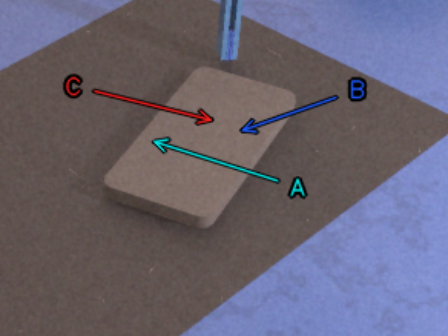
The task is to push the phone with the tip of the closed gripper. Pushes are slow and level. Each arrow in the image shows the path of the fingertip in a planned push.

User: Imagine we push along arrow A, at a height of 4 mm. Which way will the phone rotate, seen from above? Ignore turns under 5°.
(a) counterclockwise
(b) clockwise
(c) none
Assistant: b

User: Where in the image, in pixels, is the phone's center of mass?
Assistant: [203, 142]
